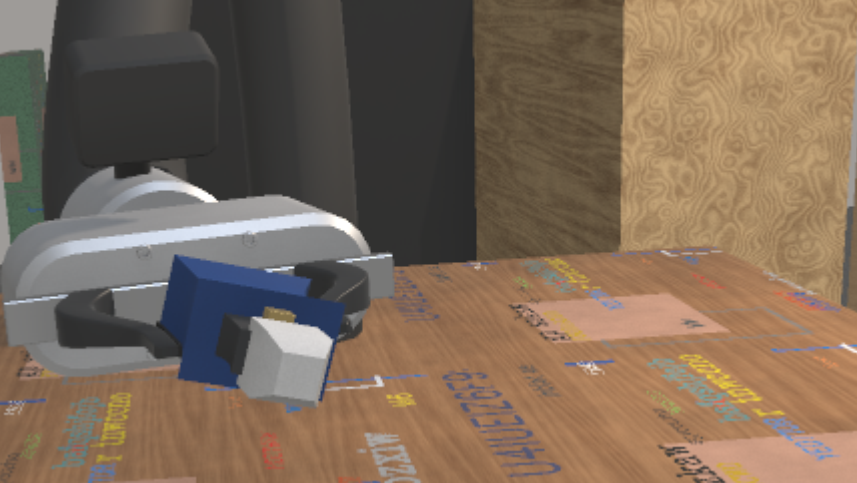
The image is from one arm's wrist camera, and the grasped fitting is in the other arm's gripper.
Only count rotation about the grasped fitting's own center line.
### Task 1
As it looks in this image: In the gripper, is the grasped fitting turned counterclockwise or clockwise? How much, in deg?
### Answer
17° clockwise
